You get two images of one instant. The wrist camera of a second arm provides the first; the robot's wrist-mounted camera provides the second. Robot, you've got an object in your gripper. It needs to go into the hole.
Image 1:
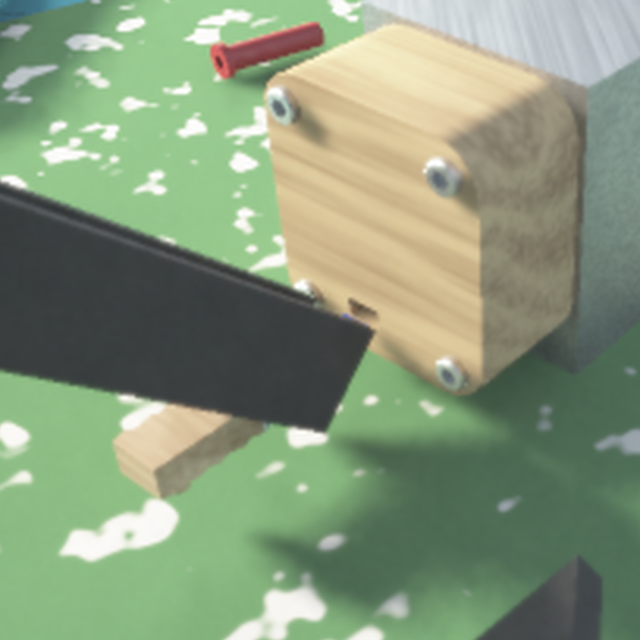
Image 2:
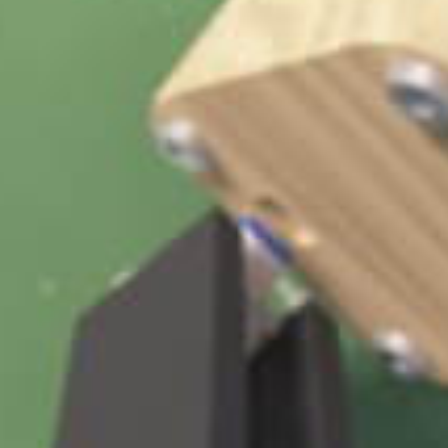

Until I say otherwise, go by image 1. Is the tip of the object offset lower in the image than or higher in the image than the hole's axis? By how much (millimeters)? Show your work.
Tip at [357, 325], hole at [364, 313]
Gap along the axis ≈ 1.7 mm
Pushed straight in, it lands at [365, 320]
Its miss has a component of 7.0 px toward the bottom of the picture
Scale that way ≈ 6.22 px/mm
Offset = 7.0 / 6.22 = 1.1 mm
=> lower, 1.1 mm
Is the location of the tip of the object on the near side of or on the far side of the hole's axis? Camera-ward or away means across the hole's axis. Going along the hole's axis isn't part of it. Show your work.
Image 1: tip at [357, 325], hole at [364, 313]
Image 2: tip at [268, 236], hole at [285, 220]
Let g be the gap along the axis, d the offset away from image 1's camera, and s the offset downward in image 1
s ≈ 1.1 mm
In image 1 it looks 2.0 mm out along the axis: 0.85 g + 0.53 d = 2.0
In image 2 it looks -0.6 mm across the axis (right is positive): -0.94 d + 0.35 s = -0.6
Solving: g = 1.7 mm, d = 1.0 mm
=> far side
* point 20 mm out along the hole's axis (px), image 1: [268, 376]
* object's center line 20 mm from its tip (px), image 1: [261, 389]
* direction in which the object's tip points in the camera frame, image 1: [0.58, -0.48, 0.66]
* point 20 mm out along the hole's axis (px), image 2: [172, 400]
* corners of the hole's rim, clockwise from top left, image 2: [251, 199], [271, 196], [318, 242], [298, 244]
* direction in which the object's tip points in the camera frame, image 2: [0.52, -0.66, 0.54]
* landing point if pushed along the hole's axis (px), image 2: [276, 222]
